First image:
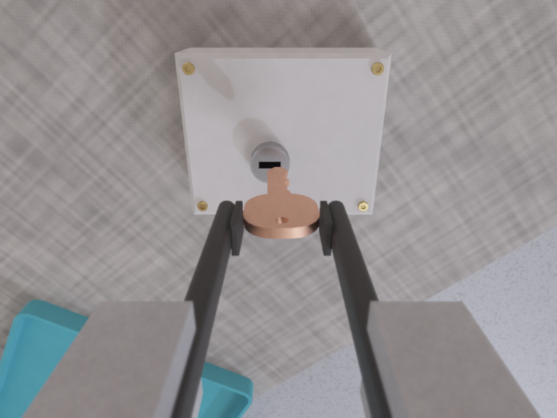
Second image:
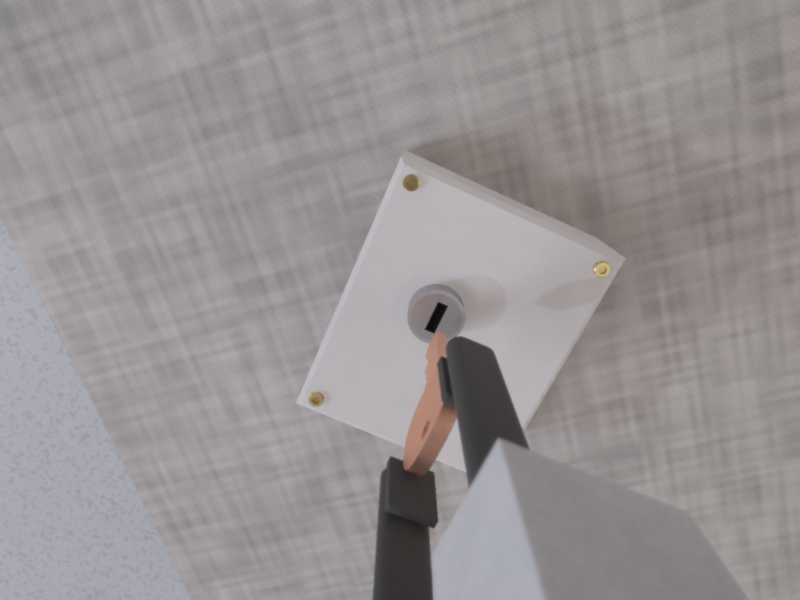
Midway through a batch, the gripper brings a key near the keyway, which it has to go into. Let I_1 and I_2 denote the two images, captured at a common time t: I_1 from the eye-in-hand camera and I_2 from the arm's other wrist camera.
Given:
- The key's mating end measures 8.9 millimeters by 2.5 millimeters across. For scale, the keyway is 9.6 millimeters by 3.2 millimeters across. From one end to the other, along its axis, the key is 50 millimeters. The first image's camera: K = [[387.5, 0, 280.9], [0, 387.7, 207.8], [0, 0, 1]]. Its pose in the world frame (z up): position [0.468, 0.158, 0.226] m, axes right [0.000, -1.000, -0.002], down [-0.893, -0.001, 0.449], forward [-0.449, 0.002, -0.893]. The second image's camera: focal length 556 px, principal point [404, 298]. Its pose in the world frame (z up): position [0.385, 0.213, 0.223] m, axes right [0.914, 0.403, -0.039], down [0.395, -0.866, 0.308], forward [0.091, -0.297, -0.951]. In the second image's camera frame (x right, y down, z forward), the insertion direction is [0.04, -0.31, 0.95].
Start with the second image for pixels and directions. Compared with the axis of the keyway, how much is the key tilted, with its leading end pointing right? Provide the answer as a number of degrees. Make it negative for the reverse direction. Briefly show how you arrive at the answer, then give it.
Leading end at [435, 342]
30 mm back along its center line: [434, 395]
If it were straight, that would be at [437, 392]
The difference has a component of 3.2 px left
At about 4.4 px/mm, that's 3.2 / 4.4 = 0.7 mm
Its rear end leans asin(0.7 / 30) = 1° that way, so its leading end points right
Final answer: 1
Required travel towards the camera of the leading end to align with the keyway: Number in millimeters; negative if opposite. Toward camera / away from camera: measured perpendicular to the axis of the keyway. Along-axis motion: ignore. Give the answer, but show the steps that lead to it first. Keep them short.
The second image: leading end at [435, 342], keyway at [436, 317]
The first image: leading end at [278, 170], keyway at [269, 165]
Let g be the gap along the axis, d the offset away from the second image's camera, and s the offset to the right in the second image
s ≈ -0.5 mm
In the second image it looks 6.8 mm out along the axis: 0.34 g + 0.94 d = 6.8
In the first image it looks 1.7 mm out along the axis: 0.35 g - 0.5 d - 0.79 s = 1.7
Solving: g = 9.3 mm, d = 3.9 mm
Final answer: 3.9
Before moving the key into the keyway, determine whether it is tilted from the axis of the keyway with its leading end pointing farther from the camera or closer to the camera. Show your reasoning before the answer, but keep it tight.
If it were straight, the key would be seen about 22° from end-on
It's seen about 24° from end-on
Its rear end leans 24 - 22 = 2° farther from the camera, so its leading end points closer to the camera
Final answer: closer
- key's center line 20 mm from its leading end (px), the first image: [279, 190]
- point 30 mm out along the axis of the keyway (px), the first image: [267, 194]
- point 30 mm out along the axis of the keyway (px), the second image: [438, 360]
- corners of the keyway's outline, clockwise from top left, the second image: [438, 301], [448, 305], [434, 333], [424, 329]
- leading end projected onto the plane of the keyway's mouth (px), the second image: [434, 330]
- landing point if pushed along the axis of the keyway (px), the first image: [278, 162]
